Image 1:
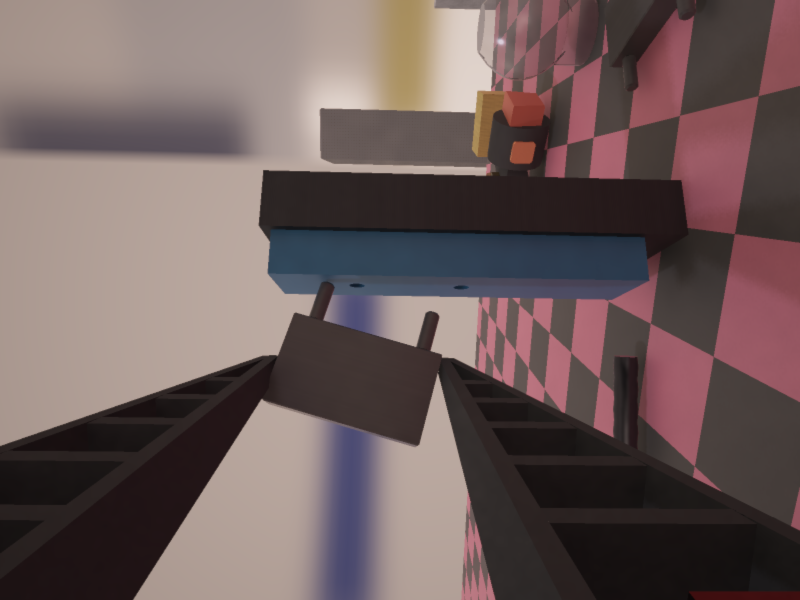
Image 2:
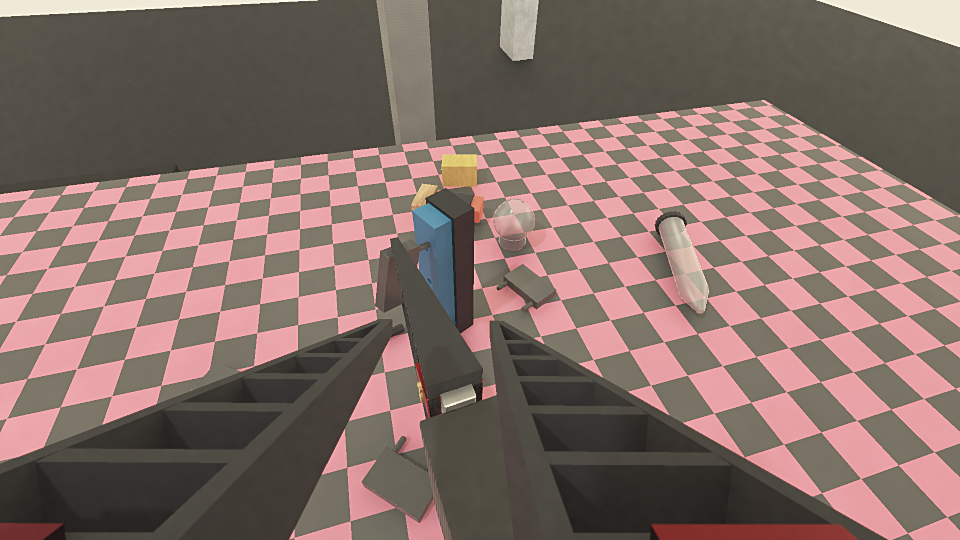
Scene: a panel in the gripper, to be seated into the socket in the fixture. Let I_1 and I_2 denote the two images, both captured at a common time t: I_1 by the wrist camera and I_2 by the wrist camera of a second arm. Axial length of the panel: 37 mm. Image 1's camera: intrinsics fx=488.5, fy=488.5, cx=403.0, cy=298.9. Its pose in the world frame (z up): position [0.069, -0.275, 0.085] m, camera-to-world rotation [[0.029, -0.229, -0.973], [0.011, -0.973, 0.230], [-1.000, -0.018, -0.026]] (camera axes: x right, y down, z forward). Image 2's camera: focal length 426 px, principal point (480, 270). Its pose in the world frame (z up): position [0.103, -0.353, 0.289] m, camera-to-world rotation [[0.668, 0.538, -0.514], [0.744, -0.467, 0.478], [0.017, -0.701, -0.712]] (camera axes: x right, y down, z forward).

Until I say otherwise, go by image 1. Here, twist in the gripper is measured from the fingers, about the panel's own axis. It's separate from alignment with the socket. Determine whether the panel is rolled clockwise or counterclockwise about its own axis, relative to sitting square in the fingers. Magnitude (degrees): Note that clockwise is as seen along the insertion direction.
1° clockwise
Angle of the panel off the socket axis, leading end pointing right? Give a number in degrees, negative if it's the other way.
+15
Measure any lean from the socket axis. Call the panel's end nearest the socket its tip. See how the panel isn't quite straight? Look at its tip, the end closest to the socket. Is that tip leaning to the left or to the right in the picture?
Right
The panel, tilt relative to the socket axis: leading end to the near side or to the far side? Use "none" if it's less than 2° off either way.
far side
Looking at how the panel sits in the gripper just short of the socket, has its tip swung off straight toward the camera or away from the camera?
Its tip has swung 7° away from the camera.
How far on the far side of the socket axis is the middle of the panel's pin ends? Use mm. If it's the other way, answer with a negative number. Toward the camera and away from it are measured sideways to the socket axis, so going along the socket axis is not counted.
-5.2
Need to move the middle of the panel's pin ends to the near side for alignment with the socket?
no
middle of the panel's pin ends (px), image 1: (380, 298)
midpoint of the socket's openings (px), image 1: (409, 286)
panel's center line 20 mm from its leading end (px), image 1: (360, 363)
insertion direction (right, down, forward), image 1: [0.01, -0.97, 0.23]
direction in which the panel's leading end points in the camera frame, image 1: [0.27, -0.90, 0.34]
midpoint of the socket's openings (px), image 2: (428, 265)
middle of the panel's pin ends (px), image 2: (425, 264)
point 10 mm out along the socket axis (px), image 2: (416, 272)
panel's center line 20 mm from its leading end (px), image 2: (402, 273)
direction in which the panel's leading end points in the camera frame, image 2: [0.63, -0.32, 0.70]
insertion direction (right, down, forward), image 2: [0.74, -0.47, 0.48]
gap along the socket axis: 5.1 mm
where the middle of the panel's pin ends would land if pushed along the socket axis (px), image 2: (431, 260)
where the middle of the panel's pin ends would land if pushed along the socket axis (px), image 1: (380, 281)
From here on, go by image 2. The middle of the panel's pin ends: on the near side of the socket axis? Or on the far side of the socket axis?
near side
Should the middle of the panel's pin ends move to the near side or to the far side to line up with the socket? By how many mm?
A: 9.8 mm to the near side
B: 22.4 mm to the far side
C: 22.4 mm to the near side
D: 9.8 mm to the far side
D
